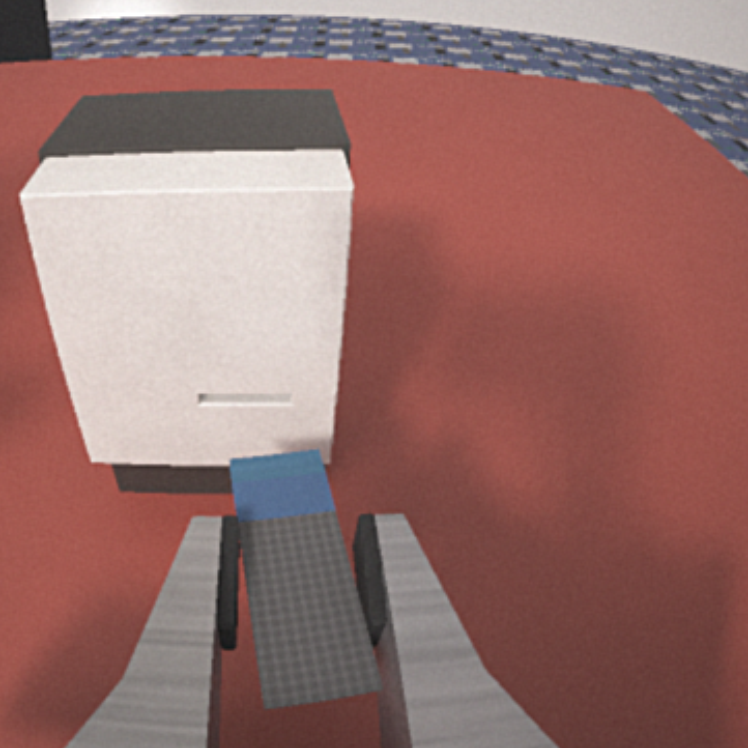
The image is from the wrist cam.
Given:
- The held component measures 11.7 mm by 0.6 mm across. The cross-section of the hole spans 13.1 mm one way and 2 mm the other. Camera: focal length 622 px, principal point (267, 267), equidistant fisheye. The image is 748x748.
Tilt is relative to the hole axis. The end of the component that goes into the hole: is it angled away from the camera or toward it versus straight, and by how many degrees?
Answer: Away from the camera, 1.6°

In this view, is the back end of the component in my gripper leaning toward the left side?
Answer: No

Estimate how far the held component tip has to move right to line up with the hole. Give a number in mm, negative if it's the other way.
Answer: -4

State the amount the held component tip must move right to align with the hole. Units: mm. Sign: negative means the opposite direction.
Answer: -4

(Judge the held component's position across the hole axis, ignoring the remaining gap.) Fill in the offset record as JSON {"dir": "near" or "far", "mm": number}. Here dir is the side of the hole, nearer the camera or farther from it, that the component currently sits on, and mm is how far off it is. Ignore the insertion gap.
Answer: {"dir": "near", "mm": 1}

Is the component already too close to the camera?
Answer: Yes

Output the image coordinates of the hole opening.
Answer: (245, 400)

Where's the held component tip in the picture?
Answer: (274, 455)

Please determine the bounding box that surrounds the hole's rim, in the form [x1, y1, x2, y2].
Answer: [199, 394, 291, 404]

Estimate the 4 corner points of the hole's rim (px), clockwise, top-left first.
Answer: (199, 395), (291, 394), (291, 404), (200, 404)

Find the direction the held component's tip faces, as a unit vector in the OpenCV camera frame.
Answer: [-0.14, -0.53, 0.84]

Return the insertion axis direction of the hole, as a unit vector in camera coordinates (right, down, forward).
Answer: [-0.01, -0.55, 0.83]

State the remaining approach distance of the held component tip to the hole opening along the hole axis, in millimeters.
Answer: 11 mm

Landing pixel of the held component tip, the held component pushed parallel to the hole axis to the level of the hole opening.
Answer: (272, 395)

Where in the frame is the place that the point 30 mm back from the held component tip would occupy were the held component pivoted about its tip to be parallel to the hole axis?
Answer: (279, 677)
